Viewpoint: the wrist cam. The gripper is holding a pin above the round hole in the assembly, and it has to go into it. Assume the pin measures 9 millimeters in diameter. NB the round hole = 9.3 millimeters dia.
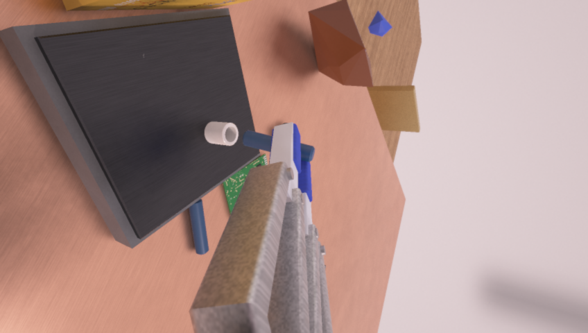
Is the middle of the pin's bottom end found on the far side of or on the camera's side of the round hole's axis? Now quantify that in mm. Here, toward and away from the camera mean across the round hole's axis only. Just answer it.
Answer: far side, 0.4 mm
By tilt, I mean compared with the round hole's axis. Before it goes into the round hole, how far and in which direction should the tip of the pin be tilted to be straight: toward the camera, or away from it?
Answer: 19.2° away from the camera
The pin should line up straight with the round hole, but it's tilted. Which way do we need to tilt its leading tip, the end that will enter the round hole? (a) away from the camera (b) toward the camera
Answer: a
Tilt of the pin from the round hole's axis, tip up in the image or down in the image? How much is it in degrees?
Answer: up, 7.8 degrees
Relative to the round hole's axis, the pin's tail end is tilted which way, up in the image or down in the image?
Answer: down
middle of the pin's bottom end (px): [244, 137]
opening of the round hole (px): [230, 134]
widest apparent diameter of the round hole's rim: 16 px
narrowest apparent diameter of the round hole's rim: 11 px
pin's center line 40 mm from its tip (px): [313, 154]
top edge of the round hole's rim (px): [231, 126]
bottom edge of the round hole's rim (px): [230, 142]
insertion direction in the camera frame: [-0.85, -0.13, 0.51]
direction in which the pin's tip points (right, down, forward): [-0.95, -0.25, 0.19]
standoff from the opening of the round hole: 10.4 mm
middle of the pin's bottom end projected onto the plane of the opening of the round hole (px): [231, 136]
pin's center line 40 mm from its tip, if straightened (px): [306, 143]
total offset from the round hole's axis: 1.0 mm
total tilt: 20.7 degrees
